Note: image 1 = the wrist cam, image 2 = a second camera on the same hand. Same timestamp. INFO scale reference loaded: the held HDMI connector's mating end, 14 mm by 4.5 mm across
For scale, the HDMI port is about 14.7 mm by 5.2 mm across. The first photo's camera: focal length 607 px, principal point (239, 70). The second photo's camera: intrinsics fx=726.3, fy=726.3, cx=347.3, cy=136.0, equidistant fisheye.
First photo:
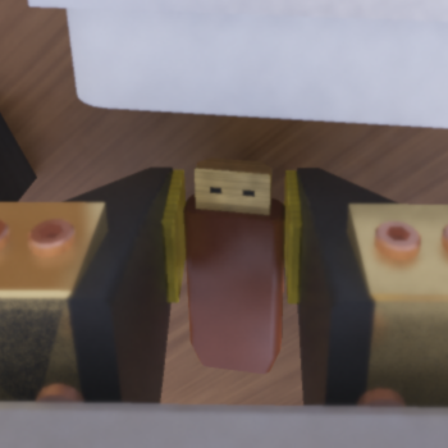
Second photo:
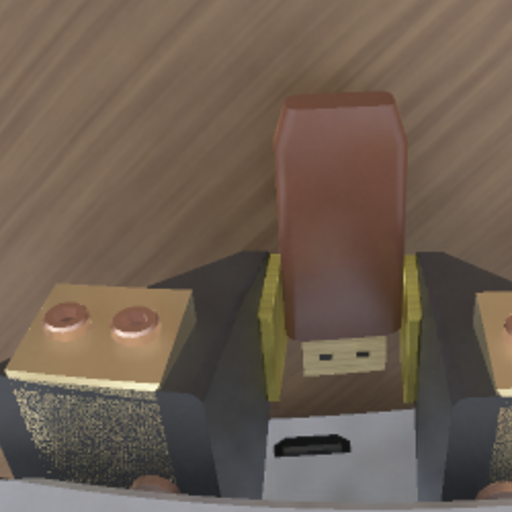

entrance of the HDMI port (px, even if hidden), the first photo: (269, 61)
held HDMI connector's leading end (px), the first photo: (233, 165)
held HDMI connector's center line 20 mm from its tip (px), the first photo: (235, 251)
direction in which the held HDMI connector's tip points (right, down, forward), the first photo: [-0.01, -0.92, -0.40]
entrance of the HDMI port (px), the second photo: (312, 445)
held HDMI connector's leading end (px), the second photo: (343, 365)
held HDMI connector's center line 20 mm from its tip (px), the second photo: (342, 271)
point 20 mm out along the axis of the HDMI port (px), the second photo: (307, 369)
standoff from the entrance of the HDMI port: 20.9 mm
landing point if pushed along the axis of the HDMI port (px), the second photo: (344, 445)
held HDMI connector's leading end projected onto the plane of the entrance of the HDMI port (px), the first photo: (232, 61)
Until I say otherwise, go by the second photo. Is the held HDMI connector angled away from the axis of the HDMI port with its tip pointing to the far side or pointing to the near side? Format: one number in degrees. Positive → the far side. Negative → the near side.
0.0
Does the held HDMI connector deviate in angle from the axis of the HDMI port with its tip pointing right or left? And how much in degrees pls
0.0°
